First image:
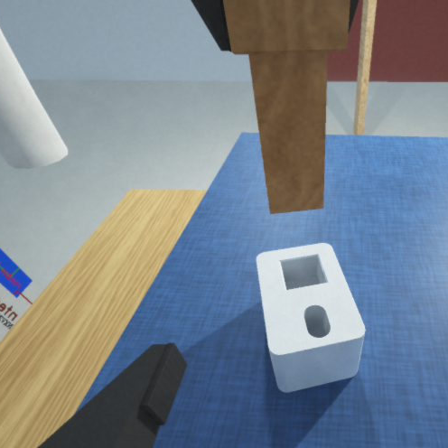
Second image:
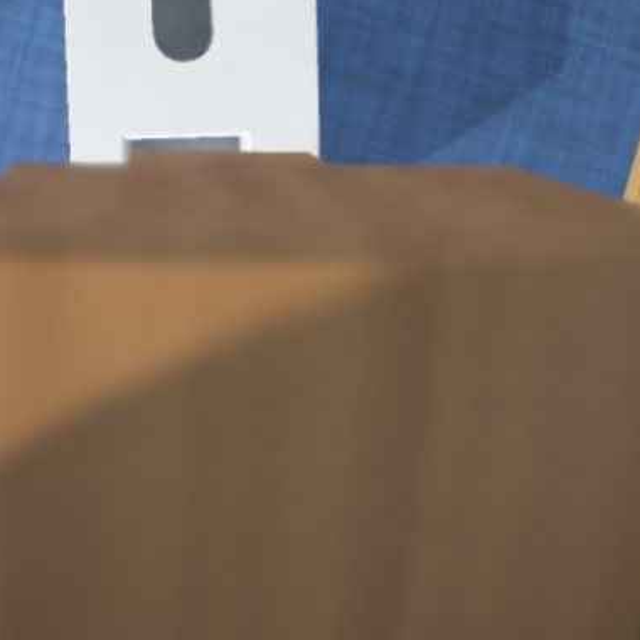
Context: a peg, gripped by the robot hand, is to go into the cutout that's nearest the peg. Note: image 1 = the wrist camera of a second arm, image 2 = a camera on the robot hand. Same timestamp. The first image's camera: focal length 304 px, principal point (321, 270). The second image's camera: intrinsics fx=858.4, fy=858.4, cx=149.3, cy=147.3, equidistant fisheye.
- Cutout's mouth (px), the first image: (302, 271)
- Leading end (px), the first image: (293, 197)
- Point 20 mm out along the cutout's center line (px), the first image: (301, 250)
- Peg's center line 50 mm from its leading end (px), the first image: (287, 101)
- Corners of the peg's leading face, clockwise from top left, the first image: (268, 187), (312, 183), (320, 208), (272, 214)
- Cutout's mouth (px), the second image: (188, 197)
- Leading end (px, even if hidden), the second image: (219, 236)
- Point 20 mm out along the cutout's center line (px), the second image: (190, 213)
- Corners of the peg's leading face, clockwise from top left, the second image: (140, 156), (299, 158), (294, 311), (139, 311)
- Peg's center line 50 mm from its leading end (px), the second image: (243, 324)
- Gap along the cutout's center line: 65.6 mm
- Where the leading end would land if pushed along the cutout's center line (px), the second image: (202, 174)
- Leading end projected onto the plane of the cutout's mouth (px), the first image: (299, 277)
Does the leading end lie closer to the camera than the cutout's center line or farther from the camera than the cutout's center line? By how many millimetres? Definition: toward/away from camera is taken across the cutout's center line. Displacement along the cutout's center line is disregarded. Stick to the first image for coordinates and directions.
Closer, 6.0 mm
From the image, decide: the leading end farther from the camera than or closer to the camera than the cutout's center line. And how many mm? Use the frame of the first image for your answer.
Closer, 6.0 mm
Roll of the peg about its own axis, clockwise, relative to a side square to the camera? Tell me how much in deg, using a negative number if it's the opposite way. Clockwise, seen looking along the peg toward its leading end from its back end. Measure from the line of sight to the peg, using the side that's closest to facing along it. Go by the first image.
-6
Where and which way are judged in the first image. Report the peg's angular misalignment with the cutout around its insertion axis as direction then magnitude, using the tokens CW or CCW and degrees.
CW 2
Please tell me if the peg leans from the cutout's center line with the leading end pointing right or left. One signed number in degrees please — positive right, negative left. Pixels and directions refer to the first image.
-1
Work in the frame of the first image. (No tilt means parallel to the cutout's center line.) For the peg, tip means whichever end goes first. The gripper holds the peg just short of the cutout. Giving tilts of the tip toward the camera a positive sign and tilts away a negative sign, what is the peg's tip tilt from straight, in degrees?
-2°
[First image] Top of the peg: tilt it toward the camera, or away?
Away
